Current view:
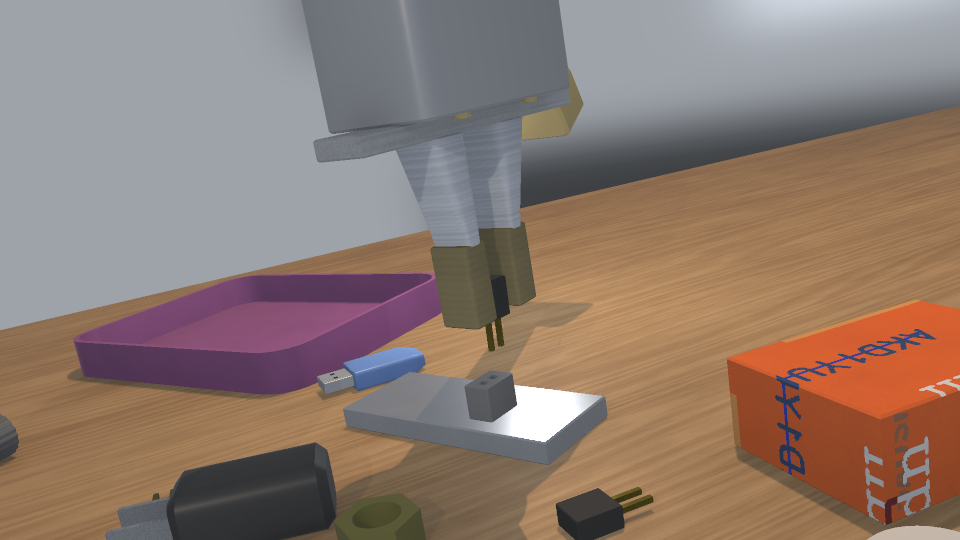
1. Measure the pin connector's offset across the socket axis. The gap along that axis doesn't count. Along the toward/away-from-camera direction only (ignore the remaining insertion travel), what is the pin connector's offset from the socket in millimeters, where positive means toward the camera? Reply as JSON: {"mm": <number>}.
{"mm": -2.9}
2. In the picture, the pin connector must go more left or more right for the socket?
More left
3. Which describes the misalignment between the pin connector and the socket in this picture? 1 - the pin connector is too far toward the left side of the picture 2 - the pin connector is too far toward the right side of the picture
2
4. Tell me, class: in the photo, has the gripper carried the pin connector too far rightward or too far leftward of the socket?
It has carried it too far rightward.
